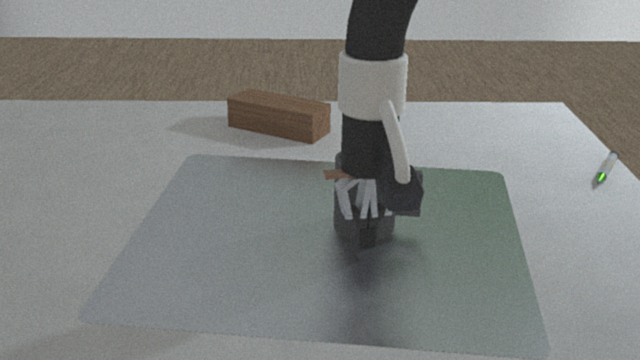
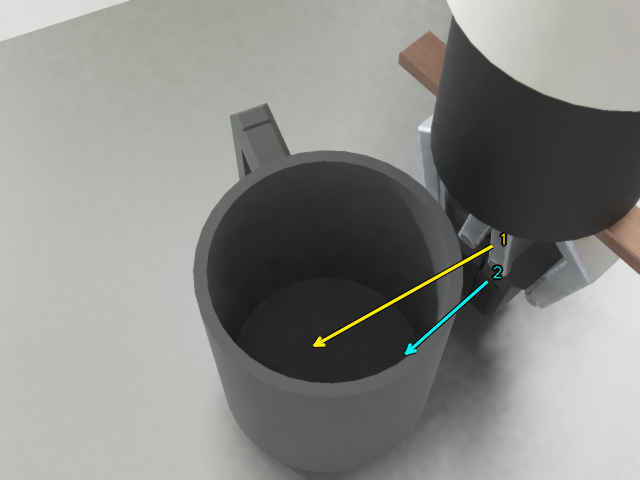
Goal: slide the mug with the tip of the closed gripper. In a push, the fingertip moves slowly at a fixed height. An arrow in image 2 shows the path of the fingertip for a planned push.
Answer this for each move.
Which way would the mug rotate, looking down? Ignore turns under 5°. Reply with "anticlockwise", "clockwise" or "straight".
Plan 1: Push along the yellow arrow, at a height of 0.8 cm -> straight
